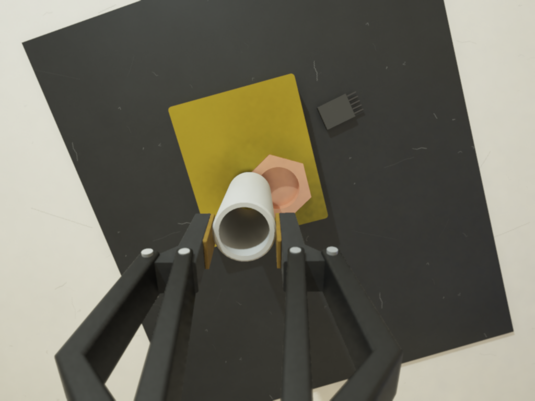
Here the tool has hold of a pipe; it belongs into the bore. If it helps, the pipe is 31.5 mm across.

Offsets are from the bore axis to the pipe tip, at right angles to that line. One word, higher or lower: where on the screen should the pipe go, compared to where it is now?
higher
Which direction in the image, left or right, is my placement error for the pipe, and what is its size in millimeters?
Left, 21.2 mm
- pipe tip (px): (249, 193)
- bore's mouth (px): (278, 188)
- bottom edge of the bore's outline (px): (278, 208)
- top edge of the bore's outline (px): (278, 167)
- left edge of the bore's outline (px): (256, 188)
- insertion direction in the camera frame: [-0.01, -0.20, 0.98]
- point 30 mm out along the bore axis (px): (279, 195)
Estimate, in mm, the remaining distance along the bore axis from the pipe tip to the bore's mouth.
Unclear from nearly end-on: probably 0 to 10 mm. A side view would settle it.
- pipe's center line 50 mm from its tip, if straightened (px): (246, 208)
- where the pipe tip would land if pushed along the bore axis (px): (249, 192)
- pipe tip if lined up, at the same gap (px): (278, 189)
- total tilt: 1 deg
